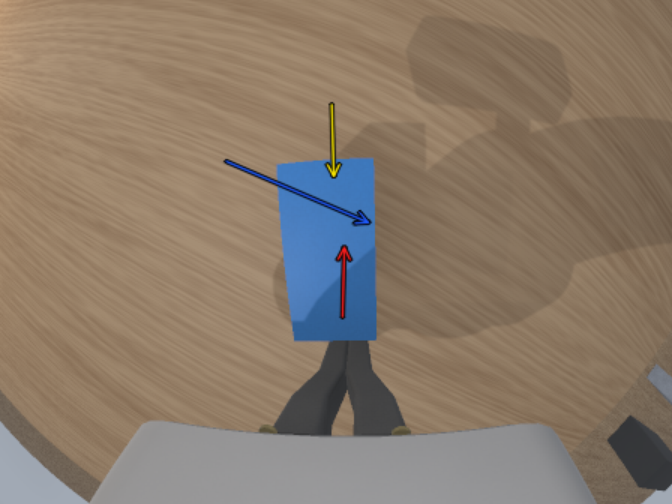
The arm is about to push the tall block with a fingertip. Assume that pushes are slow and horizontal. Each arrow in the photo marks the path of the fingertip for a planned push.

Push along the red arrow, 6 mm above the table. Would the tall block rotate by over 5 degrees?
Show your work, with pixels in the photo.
The push goes from [342, 317] to [344, 247].
In the photo, it goes mostly up.
The center of mass is at [340, 234]. Projected to the push's height, it's at [345, 224].
The push's line passes through the center of mass.
Pushing up, through the center of mass, slides it with almost no turn.
Answer: No
